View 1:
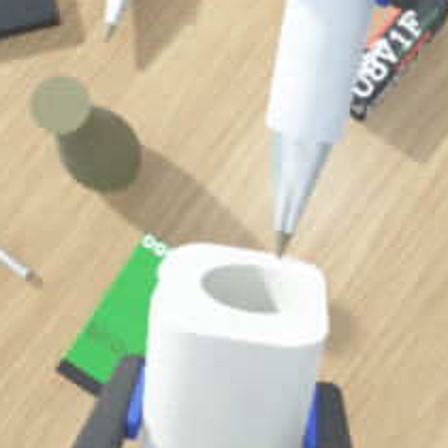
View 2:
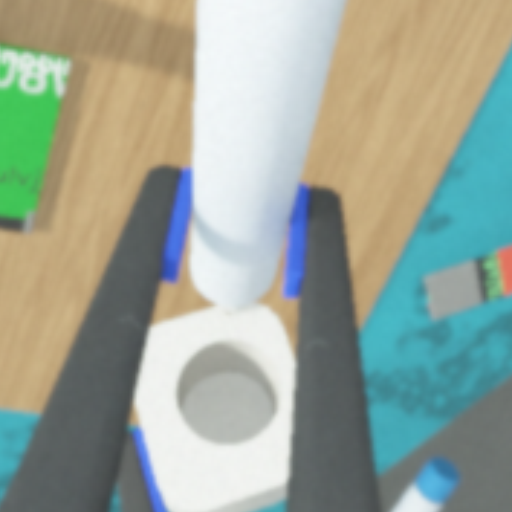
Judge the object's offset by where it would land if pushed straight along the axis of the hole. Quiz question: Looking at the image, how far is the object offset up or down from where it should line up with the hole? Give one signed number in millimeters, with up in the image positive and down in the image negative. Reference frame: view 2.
+15 mm
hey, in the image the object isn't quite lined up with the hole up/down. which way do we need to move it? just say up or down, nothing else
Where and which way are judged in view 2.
down
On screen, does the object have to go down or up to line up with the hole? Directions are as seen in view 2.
Down
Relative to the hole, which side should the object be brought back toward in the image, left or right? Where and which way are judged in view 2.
Right
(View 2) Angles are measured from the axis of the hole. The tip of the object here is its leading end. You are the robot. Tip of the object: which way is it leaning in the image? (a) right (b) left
b
